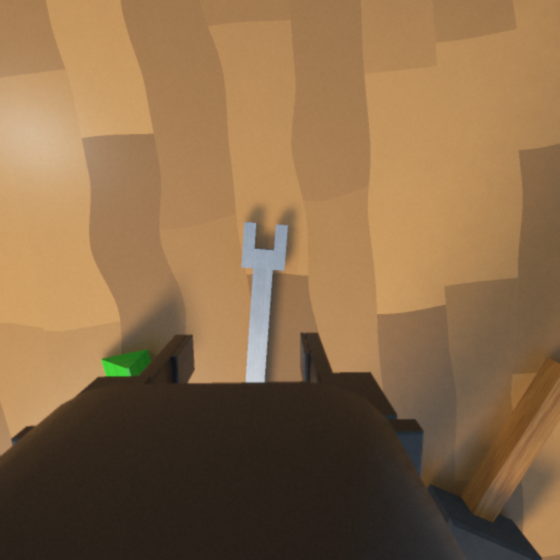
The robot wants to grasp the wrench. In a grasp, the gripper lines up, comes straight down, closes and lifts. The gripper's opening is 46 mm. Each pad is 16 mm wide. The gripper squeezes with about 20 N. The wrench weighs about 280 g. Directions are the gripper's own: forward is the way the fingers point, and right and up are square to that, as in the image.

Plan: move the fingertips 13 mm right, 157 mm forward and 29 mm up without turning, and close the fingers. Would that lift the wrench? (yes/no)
no
